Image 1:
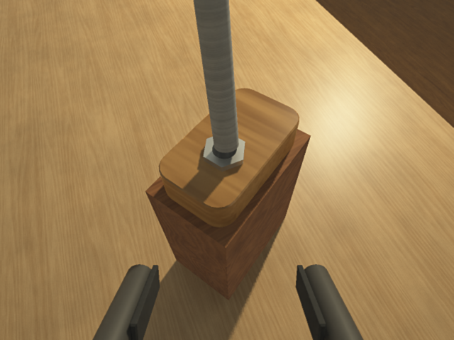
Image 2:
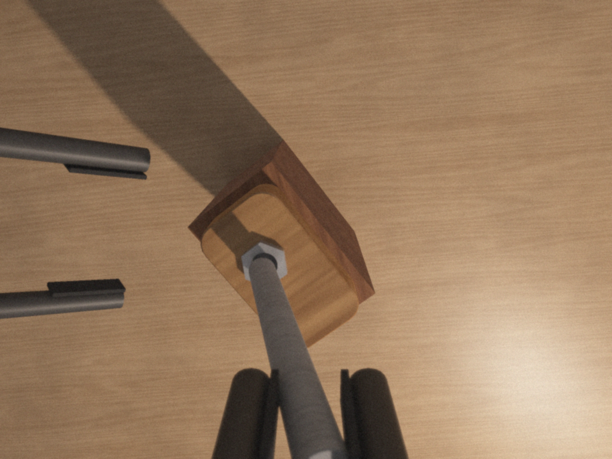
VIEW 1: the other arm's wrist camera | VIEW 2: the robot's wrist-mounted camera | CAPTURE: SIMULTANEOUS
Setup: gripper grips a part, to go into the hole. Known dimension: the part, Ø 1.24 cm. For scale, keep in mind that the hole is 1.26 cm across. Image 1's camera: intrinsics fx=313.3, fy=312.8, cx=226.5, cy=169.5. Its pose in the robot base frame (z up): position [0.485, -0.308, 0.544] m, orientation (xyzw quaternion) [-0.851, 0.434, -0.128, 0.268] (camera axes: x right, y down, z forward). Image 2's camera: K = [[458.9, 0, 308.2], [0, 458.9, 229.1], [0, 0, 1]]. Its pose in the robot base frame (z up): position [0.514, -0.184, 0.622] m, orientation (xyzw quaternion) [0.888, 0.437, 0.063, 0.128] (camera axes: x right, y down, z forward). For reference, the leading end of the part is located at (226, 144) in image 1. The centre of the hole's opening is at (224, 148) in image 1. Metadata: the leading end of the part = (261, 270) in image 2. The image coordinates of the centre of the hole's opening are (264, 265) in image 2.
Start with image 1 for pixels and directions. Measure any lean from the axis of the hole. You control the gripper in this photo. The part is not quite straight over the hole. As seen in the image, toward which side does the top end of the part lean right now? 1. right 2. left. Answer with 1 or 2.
2

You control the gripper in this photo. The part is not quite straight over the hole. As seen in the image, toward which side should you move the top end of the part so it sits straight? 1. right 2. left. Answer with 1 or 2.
1

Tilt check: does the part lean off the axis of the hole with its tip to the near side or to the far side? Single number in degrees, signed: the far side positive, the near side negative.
-11

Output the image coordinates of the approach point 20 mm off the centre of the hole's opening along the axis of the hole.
(223, 121)

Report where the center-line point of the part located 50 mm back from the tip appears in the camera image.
(215, 43)

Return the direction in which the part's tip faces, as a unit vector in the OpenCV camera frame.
[0.08, 0.71, 0.70]

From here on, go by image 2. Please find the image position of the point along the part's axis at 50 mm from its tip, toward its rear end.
(277, 319)

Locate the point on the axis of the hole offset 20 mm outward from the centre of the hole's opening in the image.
(259, 282)

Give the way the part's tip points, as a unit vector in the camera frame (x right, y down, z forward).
[-0.21, -0.27, 0.94]

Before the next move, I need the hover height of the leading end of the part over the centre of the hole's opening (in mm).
4 mm

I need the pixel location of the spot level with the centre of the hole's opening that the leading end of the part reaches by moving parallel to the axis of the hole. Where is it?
(262, 267)

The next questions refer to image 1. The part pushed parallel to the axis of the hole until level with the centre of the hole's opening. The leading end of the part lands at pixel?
(226, 149)

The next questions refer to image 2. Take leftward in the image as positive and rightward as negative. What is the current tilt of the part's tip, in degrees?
11°
